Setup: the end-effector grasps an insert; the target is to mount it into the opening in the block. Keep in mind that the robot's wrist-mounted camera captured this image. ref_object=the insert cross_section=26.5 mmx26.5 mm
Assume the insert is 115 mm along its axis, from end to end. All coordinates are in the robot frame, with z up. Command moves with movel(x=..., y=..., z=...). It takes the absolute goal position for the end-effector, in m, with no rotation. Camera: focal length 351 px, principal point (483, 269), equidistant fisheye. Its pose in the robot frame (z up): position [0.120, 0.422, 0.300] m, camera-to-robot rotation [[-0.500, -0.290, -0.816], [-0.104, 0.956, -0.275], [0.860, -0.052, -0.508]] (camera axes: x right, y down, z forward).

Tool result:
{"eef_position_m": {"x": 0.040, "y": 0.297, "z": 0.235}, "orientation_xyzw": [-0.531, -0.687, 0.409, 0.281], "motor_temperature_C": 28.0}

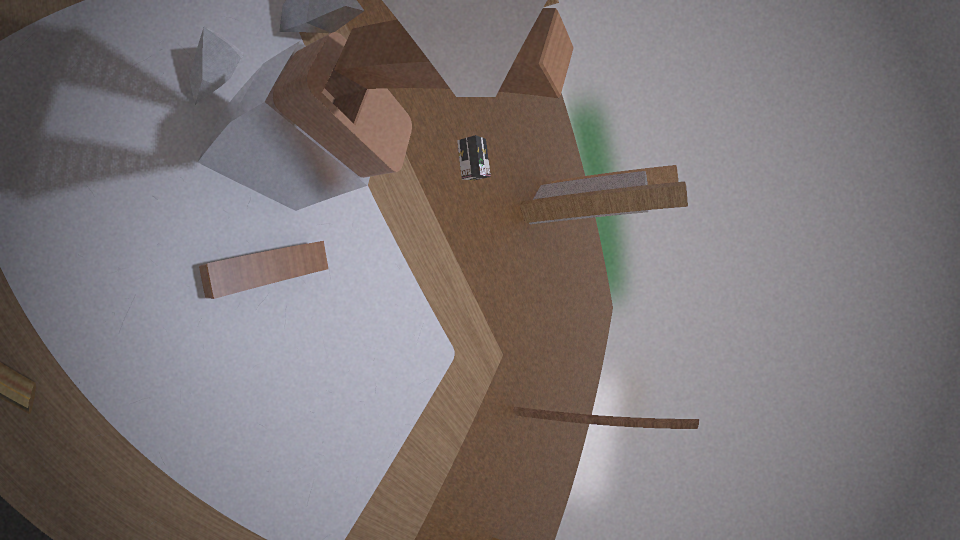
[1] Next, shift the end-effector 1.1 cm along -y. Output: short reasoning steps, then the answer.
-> Now at {"x": 0.040, "y": 0.297, "z": 0.235}
Move by {"x": 0.000, "y": -0.011, "z": 0.000}
x: 0.040 + 0.000 = 0.040
y: 0.297 - 0.011 = 0.286
z: 0.235 + 0.000 = 0.235
=> movel(x=0.040, y=0.286, z=0.235)
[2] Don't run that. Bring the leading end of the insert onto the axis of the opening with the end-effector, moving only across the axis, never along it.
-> movel(x=0.029, y=0.307, z=0.233)
